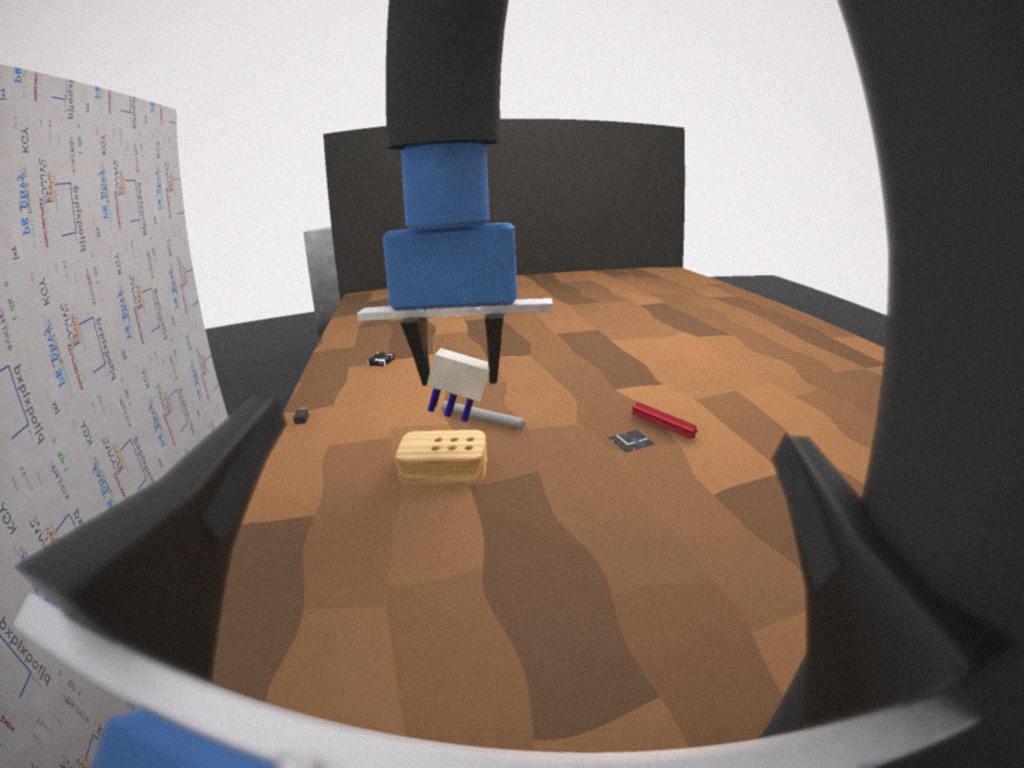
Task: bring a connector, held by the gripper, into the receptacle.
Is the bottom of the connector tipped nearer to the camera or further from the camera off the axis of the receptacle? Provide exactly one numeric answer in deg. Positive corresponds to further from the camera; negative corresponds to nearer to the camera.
-7

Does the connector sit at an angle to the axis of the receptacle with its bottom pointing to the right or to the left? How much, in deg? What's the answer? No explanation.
21° left

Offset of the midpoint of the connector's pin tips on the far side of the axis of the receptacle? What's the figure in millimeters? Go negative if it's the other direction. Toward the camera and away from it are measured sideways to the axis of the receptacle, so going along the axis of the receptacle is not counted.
-1
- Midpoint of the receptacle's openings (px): x=452, y=443
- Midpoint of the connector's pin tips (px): x=448, y=413
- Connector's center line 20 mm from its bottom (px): x=456, y=386
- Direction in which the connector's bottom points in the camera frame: [-0.29, 0.93, 0.22]
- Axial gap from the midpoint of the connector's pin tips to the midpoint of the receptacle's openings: 25 mm
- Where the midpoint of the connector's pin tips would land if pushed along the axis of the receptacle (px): x=452, y=444
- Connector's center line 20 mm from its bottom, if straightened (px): x=445, y=387
